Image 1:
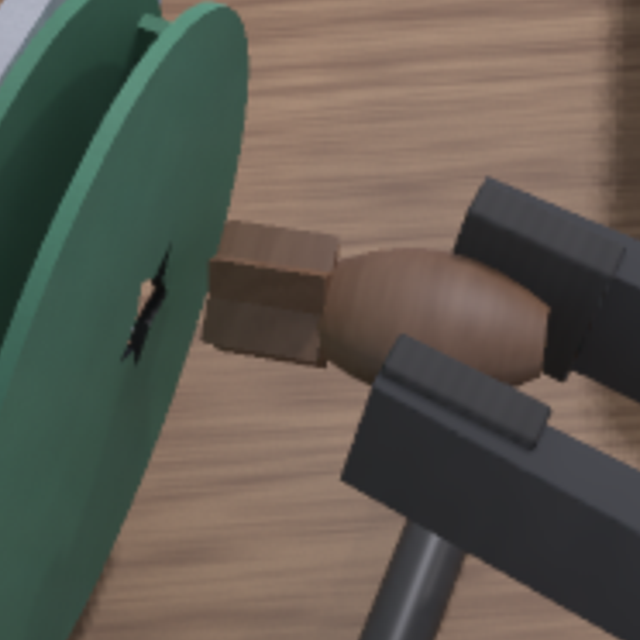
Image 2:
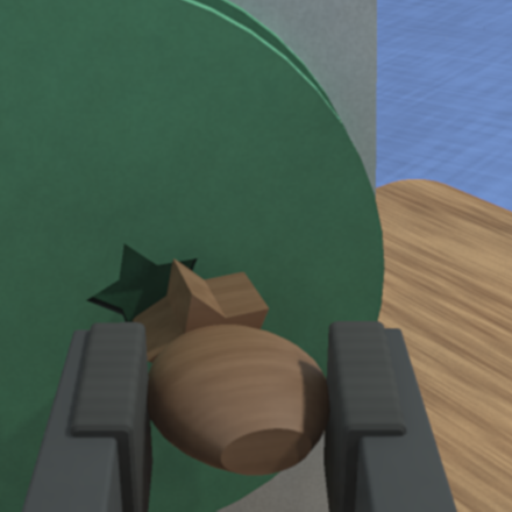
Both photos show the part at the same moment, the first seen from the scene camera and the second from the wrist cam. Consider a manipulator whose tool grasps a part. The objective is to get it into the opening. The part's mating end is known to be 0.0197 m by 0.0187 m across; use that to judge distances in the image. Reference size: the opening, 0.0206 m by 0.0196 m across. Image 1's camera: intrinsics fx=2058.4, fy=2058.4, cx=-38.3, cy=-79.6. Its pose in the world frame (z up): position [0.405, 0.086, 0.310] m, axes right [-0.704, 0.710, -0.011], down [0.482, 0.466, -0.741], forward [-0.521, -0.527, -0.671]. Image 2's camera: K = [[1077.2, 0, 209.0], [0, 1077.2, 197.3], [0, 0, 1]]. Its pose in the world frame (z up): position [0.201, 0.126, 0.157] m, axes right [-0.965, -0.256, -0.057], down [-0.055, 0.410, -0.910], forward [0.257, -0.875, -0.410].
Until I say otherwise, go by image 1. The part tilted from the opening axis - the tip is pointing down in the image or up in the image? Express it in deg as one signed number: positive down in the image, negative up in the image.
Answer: +11
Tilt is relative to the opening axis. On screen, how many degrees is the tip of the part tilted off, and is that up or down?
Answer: 11°, down
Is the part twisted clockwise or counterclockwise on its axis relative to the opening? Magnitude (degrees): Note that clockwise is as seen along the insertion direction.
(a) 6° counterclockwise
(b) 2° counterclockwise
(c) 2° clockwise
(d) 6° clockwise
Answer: c
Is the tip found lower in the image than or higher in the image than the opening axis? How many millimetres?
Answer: higher, 6 mm
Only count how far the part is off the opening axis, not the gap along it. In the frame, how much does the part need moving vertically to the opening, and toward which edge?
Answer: 6 mm, toward the bottom edge
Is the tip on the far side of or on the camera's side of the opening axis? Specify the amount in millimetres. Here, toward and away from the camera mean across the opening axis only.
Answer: far side, 4 mm
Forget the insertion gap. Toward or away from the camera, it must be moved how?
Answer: Toward the camera
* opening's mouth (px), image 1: (147, 310)
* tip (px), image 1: (215, 288)
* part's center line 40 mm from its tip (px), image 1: (495, 334)
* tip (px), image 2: (194, 310)
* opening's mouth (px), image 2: (149, 295)
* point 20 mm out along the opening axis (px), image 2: (151, 358)
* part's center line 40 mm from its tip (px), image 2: (253, 426)
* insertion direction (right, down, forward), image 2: [-0.07, -0.41, 0.91]
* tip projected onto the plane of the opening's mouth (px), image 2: (191, 288)
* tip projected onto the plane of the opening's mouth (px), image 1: (166, 271)
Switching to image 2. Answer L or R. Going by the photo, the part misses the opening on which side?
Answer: R
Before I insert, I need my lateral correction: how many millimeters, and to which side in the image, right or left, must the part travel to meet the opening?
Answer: 7 mm, left
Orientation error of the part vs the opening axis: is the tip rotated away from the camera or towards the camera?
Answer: away
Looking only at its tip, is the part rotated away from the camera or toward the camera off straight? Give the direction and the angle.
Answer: Away from the camera, 7°
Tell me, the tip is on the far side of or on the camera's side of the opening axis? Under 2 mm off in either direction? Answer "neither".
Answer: neither
